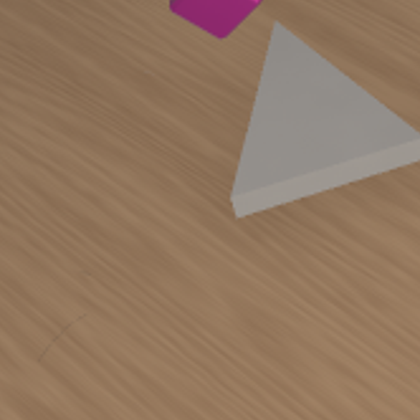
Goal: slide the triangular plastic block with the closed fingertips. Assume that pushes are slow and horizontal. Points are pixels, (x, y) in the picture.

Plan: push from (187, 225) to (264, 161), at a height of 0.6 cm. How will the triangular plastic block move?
It slides, and turns counterclockwise by about 15° (seen from above).
